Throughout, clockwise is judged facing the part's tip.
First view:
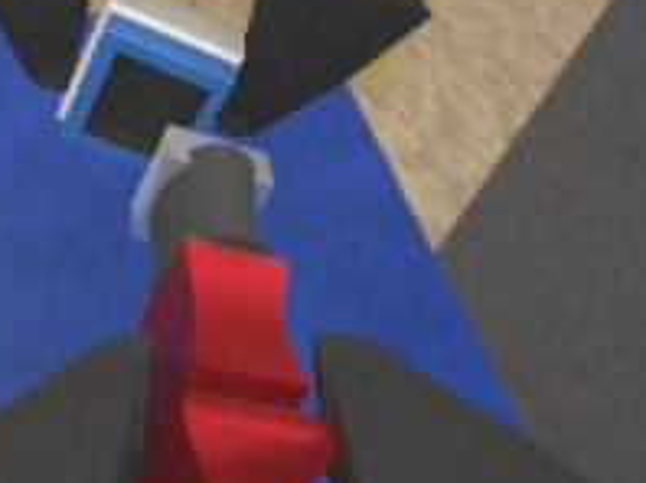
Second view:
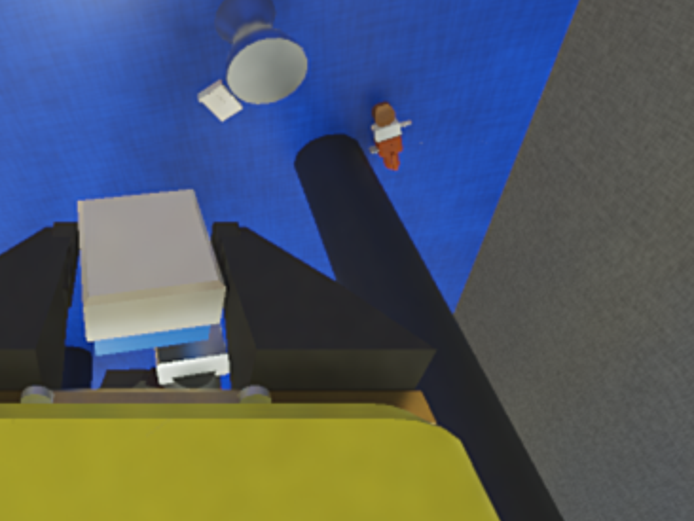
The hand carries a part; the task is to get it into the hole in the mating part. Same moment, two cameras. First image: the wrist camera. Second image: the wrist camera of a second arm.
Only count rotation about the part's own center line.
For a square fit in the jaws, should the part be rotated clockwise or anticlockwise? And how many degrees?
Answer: Clockwise, 24 degrees

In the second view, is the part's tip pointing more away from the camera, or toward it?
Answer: Toward

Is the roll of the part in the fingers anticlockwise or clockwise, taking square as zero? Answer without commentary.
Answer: Anticlockwise
